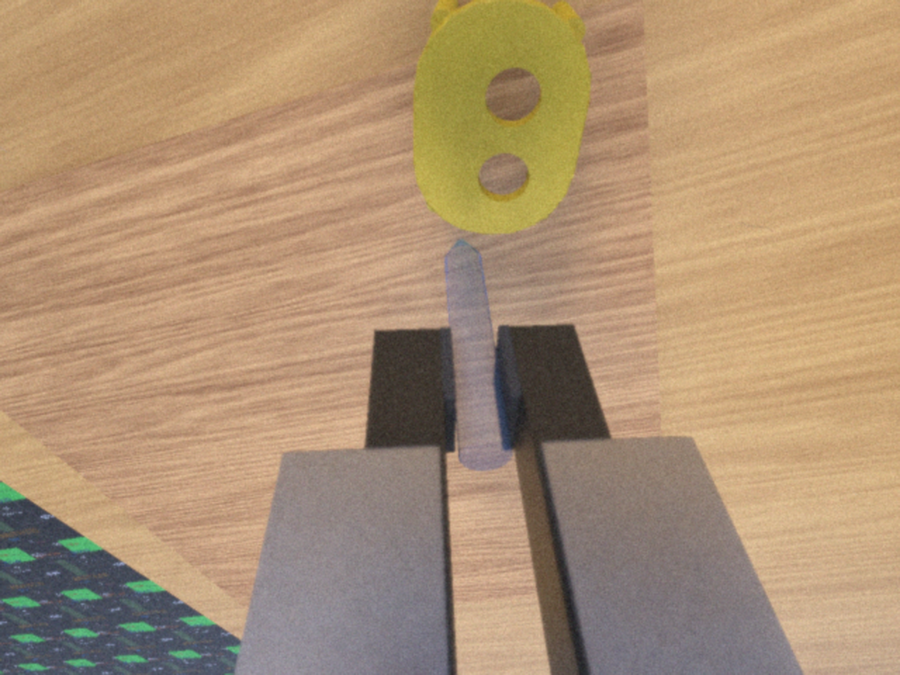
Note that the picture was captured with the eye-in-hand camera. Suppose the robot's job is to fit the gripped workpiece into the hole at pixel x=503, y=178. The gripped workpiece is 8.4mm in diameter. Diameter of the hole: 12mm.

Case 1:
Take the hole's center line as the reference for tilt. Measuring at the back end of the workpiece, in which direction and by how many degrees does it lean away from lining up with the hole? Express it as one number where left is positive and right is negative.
-6°
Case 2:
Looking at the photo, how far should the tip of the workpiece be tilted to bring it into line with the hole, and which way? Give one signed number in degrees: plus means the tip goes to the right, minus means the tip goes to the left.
6°
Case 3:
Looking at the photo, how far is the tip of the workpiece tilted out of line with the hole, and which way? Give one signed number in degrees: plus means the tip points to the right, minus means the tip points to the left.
-6°
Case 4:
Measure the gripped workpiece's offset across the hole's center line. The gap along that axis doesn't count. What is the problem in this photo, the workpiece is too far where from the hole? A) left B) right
A
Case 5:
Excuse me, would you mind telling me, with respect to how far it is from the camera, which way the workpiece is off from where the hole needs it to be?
Too far from the camera
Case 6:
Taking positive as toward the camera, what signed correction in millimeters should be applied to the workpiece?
+12.0 mm
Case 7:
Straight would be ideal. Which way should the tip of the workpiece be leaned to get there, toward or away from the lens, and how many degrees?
Away from the lens, 4°
